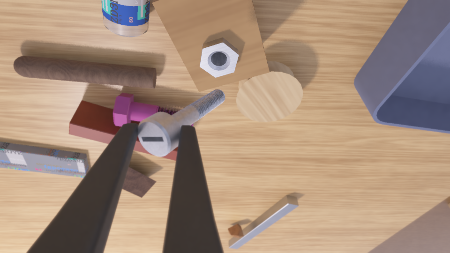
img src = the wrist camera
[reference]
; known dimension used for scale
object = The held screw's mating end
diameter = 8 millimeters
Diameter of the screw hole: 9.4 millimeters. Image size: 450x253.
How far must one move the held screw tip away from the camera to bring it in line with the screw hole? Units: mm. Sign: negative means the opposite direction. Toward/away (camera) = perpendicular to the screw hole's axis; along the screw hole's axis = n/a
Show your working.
Leading end at [218, 96], screw hole at [218, 61]
Gap along the axis ≈ 25.7 mm
Pushed straight in, it lands at [218, 67]
Its miss has a component of 6.8 px farther from the camera
Scale that way ≈ 1.47 px/mm
Offset = 6.8 / 1.47 = 4.6 mm
Final answer: -4.6
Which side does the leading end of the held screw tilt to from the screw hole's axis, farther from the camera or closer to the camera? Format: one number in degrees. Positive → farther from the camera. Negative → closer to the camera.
21
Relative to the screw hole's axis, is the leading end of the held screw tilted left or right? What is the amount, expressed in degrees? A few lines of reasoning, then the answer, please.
Leading end at [218, 96]
50 mm back along its center line: [155, 137]
If it were straight, that would be at [219, 179]
The difference has a component of 61.6 px left
At about 2.66 px/mm, that's 61.6 / 2.66 = 23.2 mm
Its rear end leans asin(23.2 / 50) = 28° that way, so its leading end points right
Final answer: right, 28°
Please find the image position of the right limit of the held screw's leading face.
[225, 97]
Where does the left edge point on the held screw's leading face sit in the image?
[212, 95]
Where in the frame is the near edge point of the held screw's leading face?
[220, 89]
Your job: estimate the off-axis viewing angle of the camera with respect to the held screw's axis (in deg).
33°
